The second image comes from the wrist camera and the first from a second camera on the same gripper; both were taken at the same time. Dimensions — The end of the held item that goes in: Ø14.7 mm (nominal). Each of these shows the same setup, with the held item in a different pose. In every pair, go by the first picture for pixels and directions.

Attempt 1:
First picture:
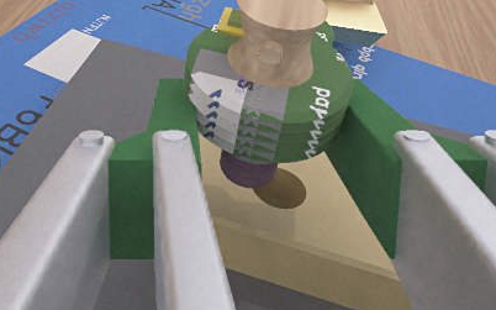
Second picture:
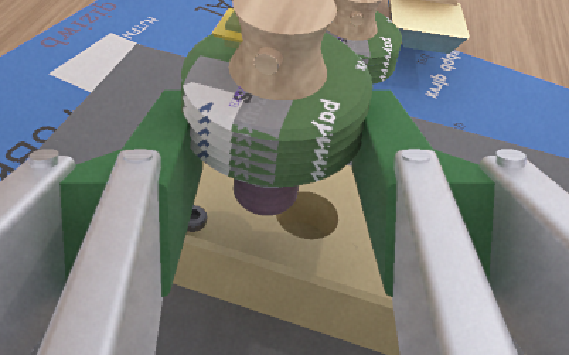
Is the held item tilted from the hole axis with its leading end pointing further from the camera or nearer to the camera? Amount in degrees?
3.5° further

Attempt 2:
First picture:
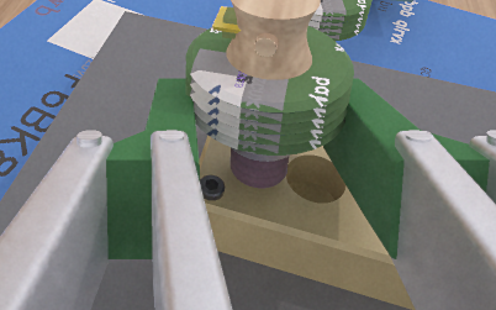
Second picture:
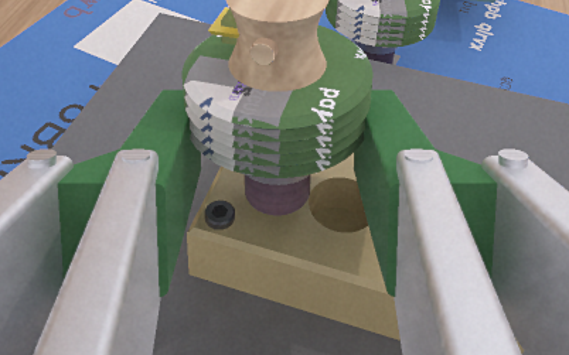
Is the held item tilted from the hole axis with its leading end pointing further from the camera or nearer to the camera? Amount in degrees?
5.3° nearer

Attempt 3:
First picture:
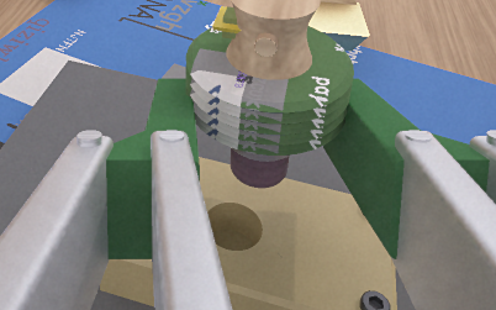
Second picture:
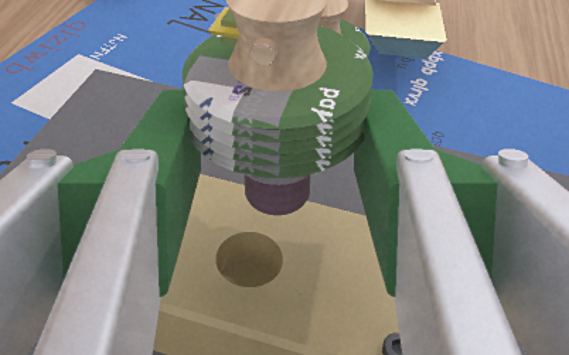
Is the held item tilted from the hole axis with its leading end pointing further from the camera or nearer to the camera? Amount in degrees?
1.0° nearer
